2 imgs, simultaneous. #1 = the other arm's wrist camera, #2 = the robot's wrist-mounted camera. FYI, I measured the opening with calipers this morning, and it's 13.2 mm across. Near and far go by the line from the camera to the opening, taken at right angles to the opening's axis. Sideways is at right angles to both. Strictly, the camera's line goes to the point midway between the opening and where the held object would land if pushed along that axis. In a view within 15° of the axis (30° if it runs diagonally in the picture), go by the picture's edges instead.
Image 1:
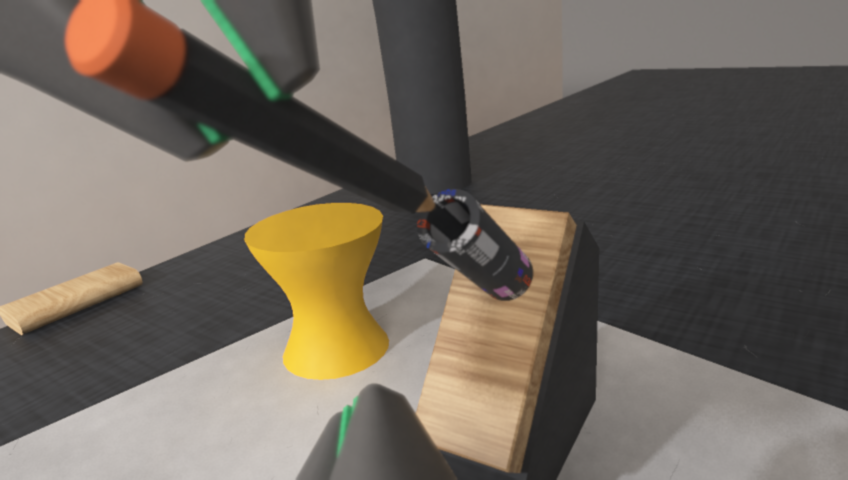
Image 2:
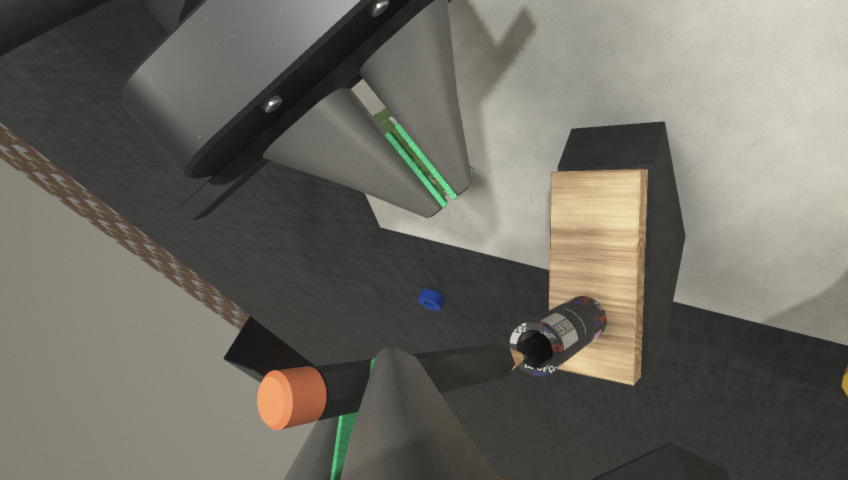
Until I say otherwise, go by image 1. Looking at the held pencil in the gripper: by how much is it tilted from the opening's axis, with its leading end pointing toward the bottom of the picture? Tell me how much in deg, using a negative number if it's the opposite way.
-7
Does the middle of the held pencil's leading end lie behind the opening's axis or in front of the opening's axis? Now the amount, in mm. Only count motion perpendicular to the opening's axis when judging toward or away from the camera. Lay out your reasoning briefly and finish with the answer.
Image 1: leading end at (435, 208), opening at (447, 220)
Image 2: leading end at (525, 356), opening at (534, 349)
Let g be the gap along the axis, d the offset away from image 1's camera, and s the offset downward in image 1
s ≈ -0.1 mm
In image 1 it looks 4.4 mm out along the axis: 0.56 g + 0.83 d = 4.4
In image 2 it looks 3.7 mm out along the axis: 0.5 g - 0.3 d - 0.82 s = 3.7
Solving: g = 7.4 mm, d = 0.3 mm
=> behind, 0.3 mm
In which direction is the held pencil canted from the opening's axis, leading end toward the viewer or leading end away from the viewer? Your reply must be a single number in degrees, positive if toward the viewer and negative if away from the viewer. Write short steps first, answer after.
Leading end at (435, 208)
50 mm back along its center line: (321, 148)
If it were straight, that would be at (320, 102)
The difference has a component of 27.6 px toward the viewer
At about 3.72 px/mm, that's 27.6 / 3.72 = 7.4 mm
Its back end leans asin(7.4 / 50) = 9° that way, so its leading end points away from the viewer
=> -9
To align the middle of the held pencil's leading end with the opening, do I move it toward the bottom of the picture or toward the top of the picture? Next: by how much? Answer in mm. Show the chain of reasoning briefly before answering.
Leading end at (435, 208), opening at (447, 220)
Gap along the axis ≈ 7.5 mm
Pushed straight in, it lands at (447, 219)
Its miss has a component of 0.4 px toward the top of the picture
Scale that way ≈ 3.74 px/mm
Offset = 0.4 / 3.74 = 0.1 mm
=> down, 0.1 mm
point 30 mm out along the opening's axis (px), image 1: (393, 169)
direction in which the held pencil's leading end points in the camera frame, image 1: [0.43, 0.15, 0.89]
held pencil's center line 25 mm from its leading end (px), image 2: (482, 363)
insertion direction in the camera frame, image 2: [0.60, -0.09, 0.80]
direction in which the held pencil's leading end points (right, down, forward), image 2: [0.64, 0.09, 0.76]
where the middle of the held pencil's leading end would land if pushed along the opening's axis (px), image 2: (534, 350)
